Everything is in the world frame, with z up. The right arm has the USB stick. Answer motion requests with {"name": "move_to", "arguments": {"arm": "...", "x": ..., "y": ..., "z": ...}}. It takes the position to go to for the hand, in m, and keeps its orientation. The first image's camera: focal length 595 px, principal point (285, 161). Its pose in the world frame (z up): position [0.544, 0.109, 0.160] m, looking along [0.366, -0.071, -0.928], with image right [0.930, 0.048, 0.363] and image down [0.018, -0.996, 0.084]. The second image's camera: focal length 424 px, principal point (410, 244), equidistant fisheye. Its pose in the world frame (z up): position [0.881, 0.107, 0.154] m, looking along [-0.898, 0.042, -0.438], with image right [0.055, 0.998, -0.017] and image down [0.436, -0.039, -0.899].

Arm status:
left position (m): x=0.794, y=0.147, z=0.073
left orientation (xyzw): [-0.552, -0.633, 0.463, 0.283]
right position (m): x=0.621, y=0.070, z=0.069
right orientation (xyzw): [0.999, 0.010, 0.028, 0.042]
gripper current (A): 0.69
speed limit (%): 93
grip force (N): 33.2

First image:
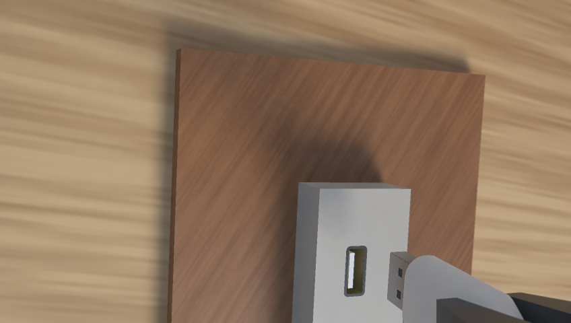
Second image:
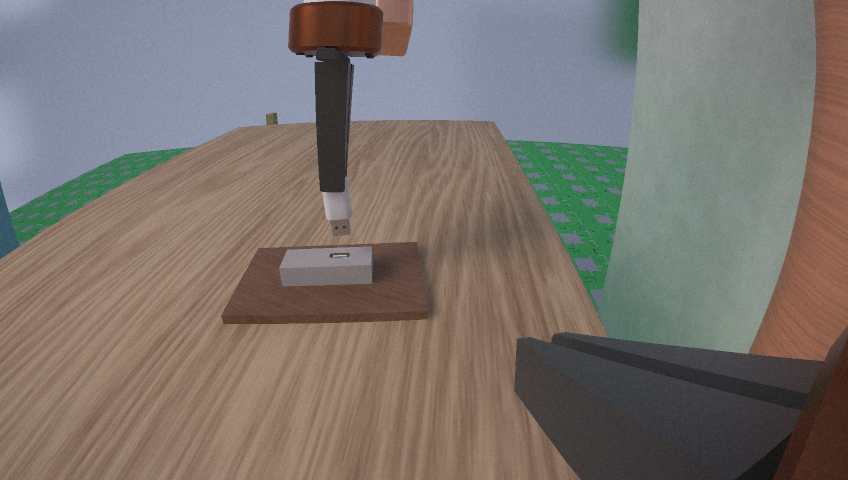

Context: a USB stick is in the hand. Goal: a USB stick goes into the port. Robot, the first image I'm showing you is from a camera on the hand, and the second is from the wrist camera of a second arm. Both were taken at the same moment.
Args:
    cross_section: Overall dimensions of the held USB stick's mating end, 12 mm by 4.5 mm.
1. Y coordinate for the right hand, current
0.070
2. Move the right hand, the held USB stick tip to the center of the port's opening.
{"name": "move_to", "arguments": {"arm": "right", "x": 0.619, "y": 0.067, "z": 0.052}}
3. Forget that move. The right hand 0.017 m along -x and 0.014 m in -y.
{"name": "move_to", "arguments": {"arm": "right", "x": 0.604, "y": 0.056, "z": 0.069}}
